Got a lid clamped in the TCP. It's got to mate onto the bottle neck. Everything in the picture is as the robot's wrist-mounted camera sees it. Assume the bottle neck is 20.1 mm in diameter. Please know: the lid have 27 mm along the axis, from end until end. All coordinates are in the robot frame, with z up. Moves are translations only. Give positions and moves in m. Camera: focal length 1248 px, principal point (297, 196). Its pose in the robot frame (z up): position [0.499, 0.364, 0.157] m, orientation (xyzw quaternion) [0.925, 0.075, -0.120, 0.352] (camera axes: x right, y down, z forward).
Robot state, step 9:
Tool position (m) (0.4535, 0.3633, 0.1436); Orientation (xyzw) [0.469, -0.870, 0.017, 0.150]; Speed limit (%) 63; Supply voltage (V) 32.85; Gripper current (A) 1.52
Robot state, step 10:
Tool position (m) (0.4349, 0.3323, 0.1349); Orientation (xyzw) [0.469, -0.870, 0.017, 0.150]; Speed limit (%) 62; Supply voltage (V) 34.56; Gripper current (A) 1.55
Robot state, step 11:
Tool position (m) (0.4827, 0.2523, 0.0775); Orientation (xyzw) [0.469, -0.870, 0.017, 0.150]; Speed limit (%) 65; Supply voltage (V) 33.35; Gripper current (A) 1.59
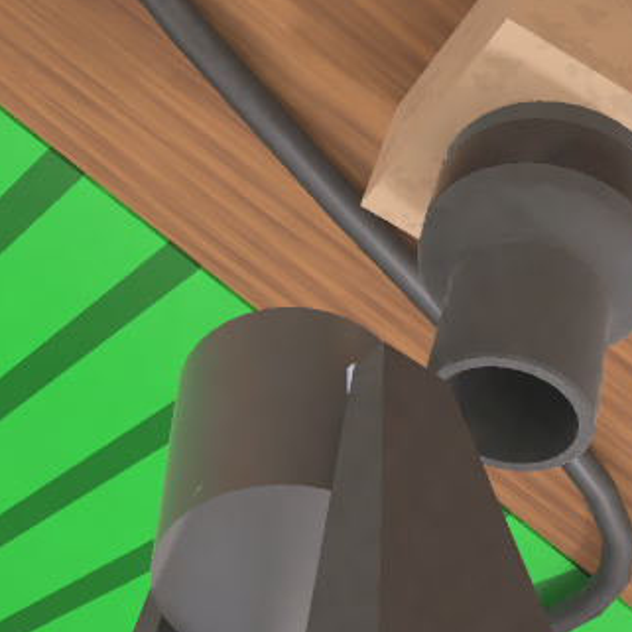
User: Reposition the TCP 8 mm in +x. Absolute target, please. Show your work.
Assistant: Now at (0.4827, 0.2523, 0.0775)
Move by (0.0080, 0.0000, 0.0000)
x: 0.4827 + 0.0080 = 0.4907
y: 0.2523 + 0.0000 = 0.2523
z: 0.0775 + 0.0000 = 0.0775
Answer: (0.4907, 0.2523, 0.0775)
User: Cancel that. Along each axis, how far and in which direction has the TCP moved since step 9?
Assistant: (0.0292, -0.1110, -0.0661)
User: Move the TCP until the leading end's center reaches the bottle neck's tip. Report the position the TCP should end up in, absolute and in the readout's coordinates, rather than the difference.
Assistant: (0.5064, 0.2522, 0.0725)
